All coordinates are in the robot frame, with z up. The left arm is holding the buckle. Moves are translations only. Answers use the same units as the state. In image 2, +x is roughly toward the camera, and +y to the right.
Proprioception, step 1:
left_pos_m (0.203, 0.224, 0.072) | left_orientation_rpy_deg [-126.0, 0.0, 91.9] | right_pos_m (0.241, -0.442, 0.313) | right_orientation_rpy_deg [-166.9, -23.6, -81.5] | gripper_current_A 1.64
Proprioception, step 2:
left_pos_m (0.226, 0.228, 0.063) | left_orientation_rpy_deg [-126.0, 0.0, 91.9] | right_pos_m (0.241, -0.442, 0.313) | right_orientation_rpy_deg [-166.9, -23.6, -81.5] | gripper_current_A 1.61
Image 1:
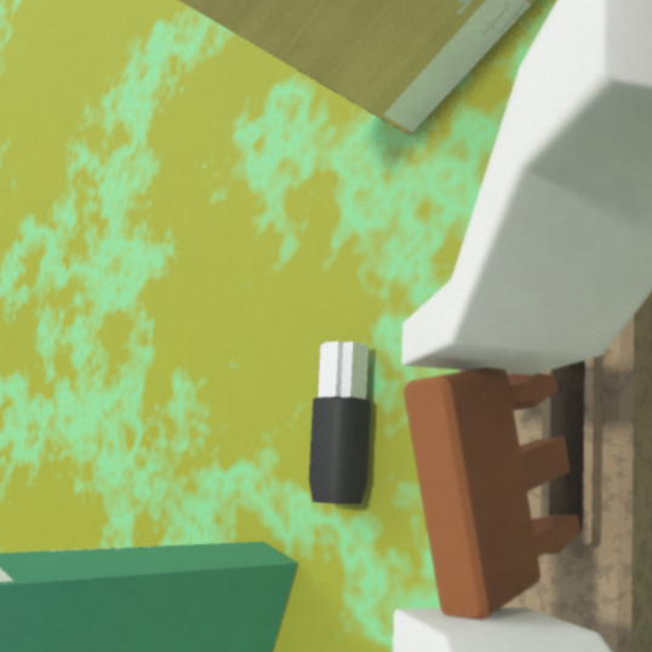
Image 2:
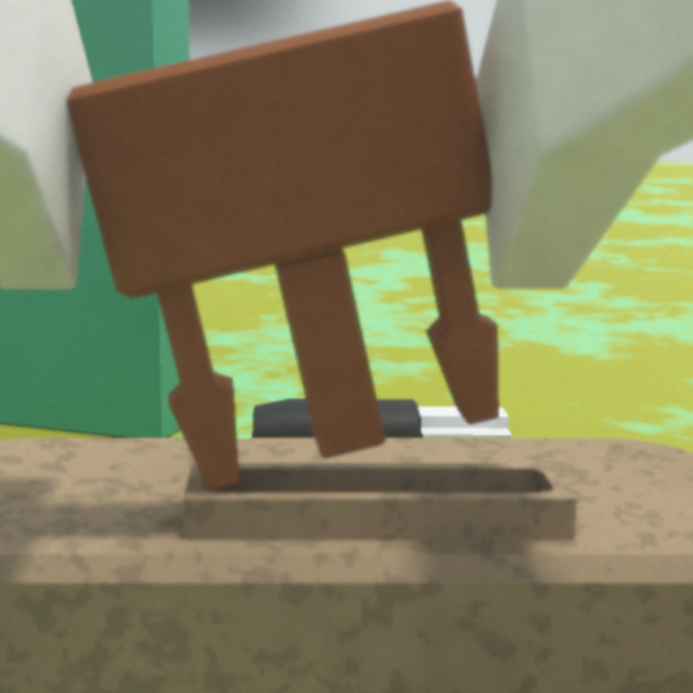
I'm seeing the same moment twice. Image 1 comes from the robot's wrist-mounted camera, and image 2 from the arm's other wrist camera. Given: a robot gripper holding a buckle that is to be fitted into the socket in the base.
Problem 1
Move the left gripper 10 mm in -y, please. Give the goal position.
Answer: (0.226, 0.218, 0.063)
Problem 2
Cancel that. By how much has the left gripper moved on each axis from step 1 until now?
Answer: (0.023, 0.004, -0.009)
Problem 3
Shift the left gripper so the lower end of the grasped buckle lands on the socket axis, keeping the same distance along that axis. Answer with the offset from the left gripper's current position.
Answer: (0.001, 0.003, 0.000)
